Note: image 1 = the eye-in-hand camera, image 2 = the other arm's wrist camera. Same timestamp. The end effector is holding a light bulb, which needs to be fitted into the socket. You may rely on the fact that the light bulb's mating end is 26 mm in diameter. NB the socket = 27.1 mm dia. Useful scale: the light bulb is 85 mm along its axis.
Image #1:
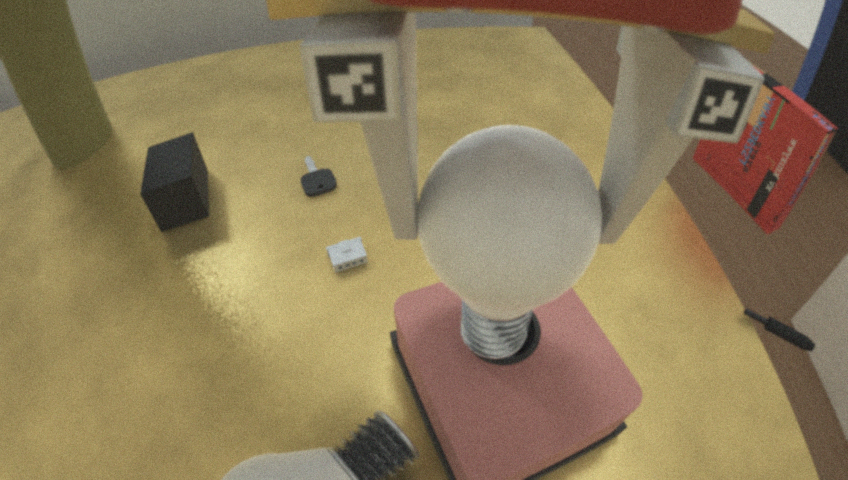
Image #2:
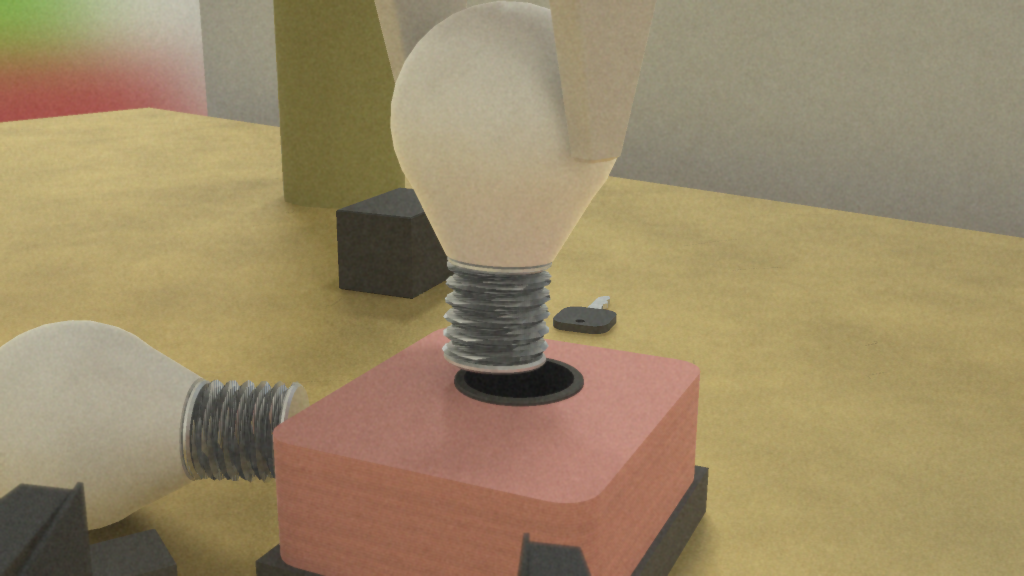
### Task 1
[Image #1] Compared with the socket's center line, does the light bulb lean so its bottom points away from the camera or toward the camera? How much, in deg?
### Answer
4 deg toward
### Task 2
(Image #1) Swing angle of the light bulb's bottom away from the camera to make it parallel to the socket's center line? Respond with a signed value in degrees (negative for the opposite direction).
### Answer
4
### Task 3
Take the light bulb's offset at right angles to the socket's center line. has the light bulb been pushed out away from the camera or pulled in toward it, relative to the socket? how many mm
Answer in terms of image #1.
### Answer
pulled in toward the camera, 5.2 mm
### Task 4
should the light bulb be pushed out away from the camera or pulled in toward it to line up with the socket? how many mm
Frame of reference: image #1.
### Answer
pushed out away from the camera, 5.2 mm
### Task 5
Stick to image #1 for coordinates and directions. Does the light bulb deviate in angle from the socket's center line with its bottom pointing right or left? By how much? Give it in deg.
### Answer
2 deg right
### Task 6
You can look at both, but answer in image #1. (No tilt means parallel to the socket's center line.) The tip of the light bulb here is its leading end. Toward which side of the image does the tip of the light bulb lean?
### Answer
Right
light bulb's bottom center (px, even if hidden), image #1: (493, 332)
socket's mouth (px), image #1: (502, 328)
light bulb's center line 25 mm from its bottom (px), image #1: (499, 291)
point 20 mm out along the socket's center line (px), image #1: (508, 300)
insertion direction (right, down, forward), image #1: [0.01, 0.69, 0.72]
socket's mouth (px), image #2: (519, 376)
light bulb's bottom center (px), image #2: (494, 359)
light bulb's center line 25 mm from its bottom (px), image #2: (499, 259)
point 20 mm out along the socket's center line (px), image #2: (519, 298)
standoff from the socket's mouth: 0.43 cm
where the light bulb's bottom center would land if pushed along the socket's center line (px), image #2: (494, 376)
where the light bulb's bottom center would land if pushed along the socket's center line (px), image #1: (492, 337)
